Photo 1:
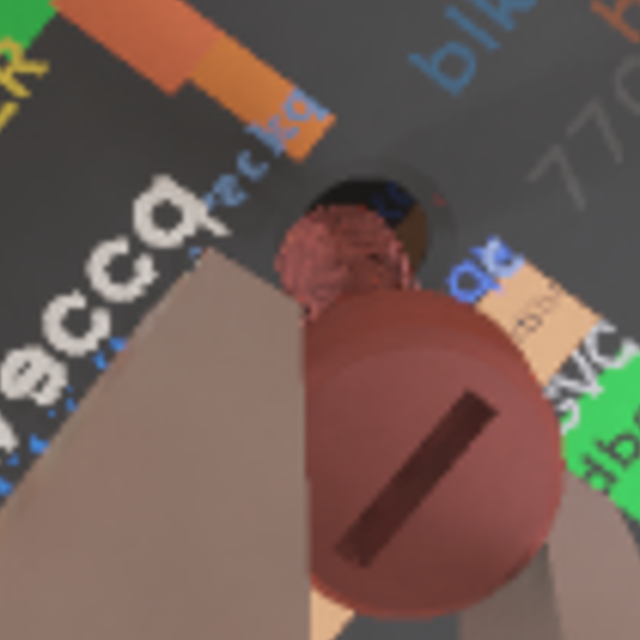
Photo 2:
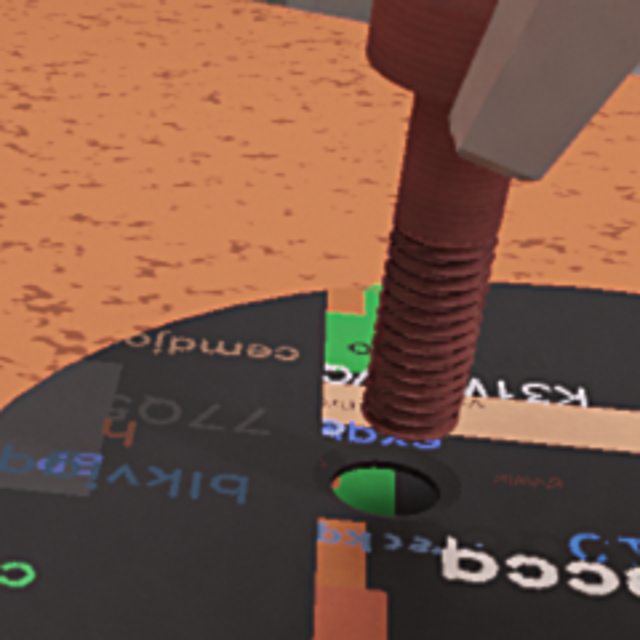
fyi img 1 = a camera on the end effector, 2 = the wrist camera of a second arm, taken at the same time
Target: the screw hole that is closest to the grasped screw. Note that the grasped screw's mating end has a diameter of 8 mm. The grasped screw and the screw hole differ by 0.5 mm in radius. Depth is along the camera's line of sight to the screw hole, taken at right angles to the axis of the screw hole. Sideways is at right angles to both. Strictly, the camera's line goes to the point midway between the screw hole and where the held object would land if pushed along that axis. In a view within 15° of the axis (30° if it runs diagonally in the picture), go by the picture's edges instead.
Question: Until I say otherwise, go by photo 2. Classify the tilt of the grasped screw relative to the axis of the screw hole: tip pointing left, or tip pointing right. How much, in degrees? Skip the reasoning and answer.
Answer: 1° left
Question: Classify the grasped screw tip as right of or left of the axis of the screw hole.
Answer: Right
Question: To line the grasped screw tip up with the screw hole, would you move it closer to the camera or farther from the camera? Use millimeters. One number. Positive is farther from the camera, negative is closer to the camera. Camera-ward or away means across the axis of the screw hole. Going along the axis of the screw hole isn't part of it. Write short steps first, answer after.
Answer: Photo 2: tip at (409, 415), screw hole at (387, 479)
Photo 1: tip at (340, 262), screw hole at (365, 245)
Let g be the gap along the axis, d the offset away from photo 2's camera, and s the offset to the right in photo 2
s ≈ 0.9 mm
In photo 2 it looks 5.2 mm out along the axis: 0.87 g + 0.49 d = 5.2
In photo 1 it looks 0.2 mm out along the axis: 0.39 g + 0.88 d + 0.26 s = 0.2
Solving: g = 8.0 mm, d = -3.6 mm
So: +3.6
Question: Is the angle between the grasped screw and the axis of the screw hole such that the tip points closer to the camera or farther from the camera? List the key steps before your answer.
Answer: If it were straight, the grasped screw would be seen about 63° from end-on
It's seen about 57° from end-on
Its back end leans 63 - 57 = 6° closer to the camera, so its tip points farther from the camera
So: Farther
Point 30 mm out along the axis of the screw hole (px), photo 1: (472, 433)
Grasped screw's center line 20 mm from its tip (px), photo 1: (377, 371)
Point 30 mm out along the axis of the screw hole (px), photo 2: (445, 125)
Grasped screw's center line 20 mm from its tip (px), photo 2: (454, 181)
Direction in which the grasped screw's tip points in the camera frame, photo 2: [-0.03, 0.74, 0.67]
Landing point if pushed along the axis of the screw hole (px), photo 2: (394, 503)
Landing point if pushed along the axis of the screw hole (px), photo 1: (317, 219)
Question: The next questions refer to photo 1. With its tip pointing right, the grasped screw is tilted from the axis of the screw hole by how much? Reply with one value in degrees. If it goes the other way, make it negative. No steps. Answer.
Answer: +3
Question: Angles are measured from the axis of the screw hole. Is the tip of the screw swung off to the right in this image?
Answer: Yes.
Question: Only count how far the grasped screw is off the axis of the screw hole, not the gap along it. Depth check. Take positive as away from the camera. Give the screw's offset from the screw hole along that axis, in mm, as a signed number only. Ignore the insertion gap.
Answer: -3.3
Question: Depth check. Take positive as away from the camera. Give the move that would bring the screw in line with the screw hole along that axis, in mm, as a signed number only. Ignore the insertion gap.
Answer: +3.3
